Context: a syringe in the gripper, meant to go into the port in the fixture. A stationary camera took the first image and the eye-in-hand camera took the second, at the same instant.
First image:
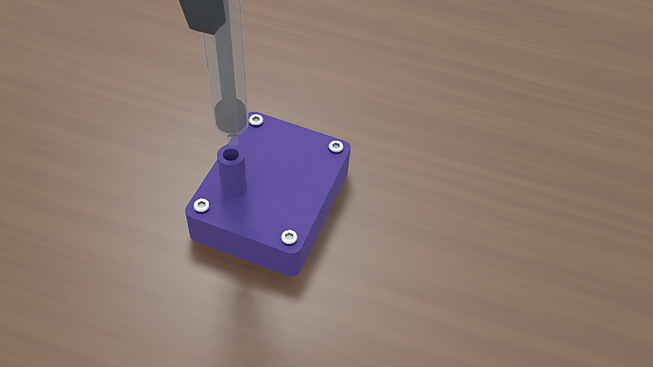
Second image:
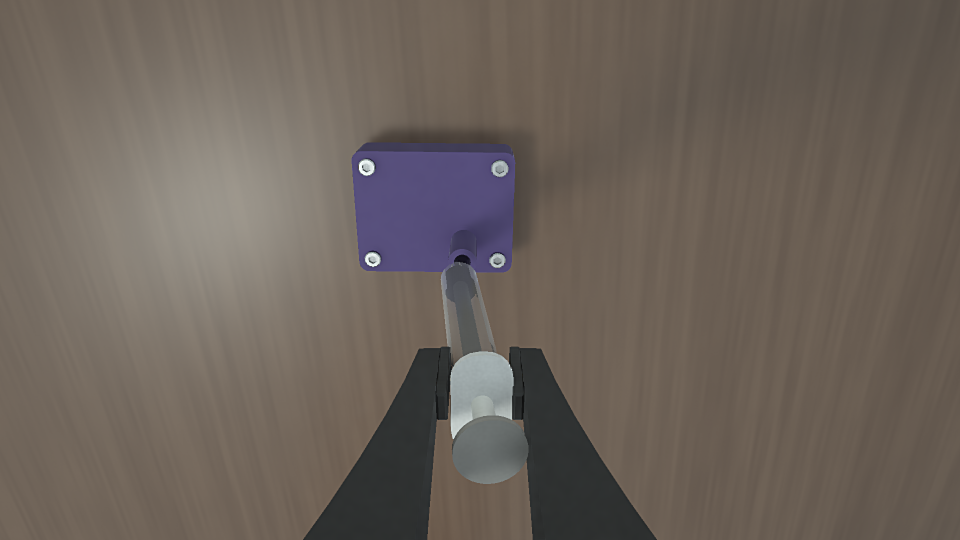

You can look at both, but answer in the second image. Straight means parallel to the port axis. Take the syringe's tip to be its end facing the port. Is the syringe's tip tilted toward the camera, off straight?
No.
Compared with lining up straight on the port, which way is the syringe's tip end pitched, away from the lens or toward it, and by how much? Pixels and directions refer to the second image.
Away from the lens, 3°
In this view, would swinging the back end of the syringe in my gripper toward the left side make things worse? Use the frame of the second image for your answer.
No
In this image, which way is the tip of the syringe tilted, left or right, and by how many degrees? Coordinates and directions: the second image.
Left, 6 degrees
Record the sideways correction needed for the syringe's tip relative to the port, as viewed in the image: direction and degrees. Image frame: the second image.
Right, 6°
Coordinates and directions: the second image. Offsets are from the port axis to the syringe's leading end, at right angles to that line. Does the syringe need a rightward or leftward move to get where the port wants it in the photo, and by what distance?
Rightward, 1.8 mm
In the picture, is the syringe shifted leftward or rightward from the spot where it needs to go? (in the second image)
It's shifted leftward.
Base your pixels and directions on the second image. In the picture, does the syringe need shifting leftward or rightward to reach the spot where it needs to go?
It needs shifting rightward.
